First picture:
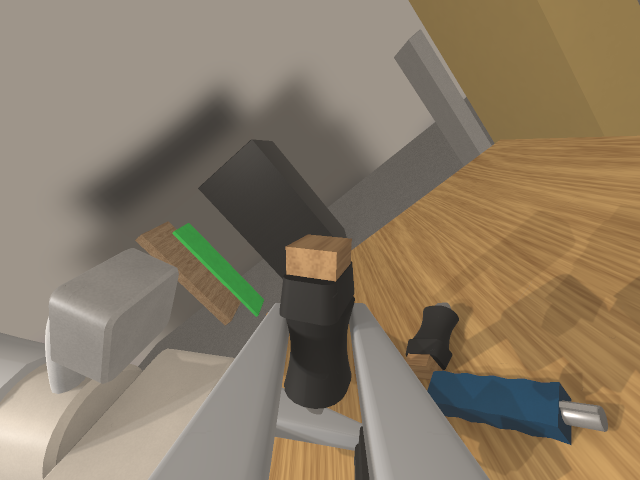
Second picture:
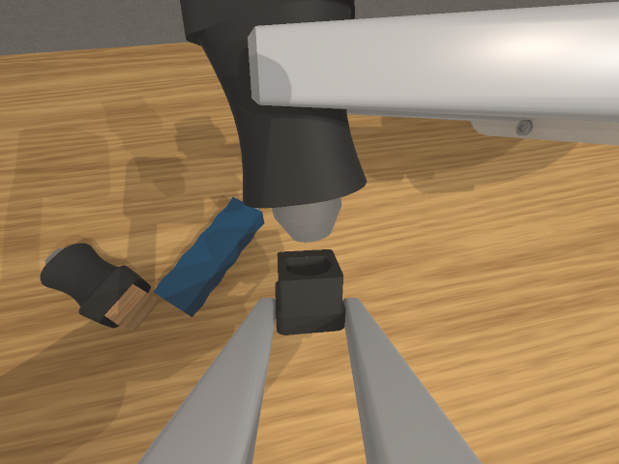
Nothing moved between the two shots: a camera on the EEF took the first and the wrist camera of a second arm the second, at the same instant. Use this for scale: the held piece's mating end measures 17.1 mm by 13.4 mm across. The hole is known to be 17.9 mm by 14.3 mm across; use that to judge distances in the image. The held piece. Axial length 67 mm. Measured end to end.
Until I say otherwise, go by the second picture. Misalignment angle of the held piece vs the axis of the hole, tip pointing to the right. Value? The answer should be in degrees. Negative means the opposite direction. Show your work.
Tip at (311,233)
30 mm back along its center line: (289,107)
If it were straight, that would be at (312,105)
The difference has a component of 22.9 px to the left
At about 4.6 px/mm, that's 22.9 / 4.6 = 5.0 mm
Its tail end leans asin(5.0 / 30) = 10° that way, so its tip points to the right
Answer: 10
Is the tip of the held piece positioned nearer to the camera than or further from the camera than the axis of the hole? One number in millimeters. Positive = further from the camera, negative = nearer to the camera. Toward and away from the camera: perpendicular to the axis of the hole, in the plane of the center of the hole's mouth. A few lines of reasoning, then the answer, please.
The second picture: tip at (311,233), hole at (307,263)
The first picture: tip at (318,403), hole at (389,454)
Let g be the gap along the axis, d the offset away from the second picture's camera, and s the offset to the right in the second picture
s ≈ 1.2 mm
In the second picture it looks 7.7 mm out along the axis: 0.88 g + 0.47 d = 7.7
In the first picture it looks -29.4 mm across the axis (right is positive): 0.98 d + 0.18 s = -29.4
Solving: g = 24.9 mm, d = -30.2 mm
Answer: -30.2
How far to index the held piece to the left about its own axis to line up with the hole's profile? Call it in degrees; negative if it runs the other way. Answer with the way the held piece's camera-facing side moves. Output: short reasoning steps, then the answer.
Across its tip, its midline runs from (292,235) to (331,231)
Matched to the hole, that would run from (291,237) to (331,229)
So it's rolled about 16° to the left
Answer: -16
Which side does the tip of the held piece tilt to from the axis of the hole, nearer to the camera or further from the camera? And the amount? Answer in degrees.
Further, 1°
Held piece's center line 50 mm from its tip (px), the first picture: (320,287)
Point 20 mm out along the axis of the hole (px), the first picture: (394,422)
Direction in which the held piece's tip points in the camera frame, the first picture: [-0.01, 0.97, 0.24]
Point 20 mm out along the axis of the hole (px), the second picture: (307,214)
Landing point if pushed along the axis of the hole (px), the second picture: (311,312)
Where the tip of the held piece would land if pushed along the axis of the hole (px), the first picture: (318,443)
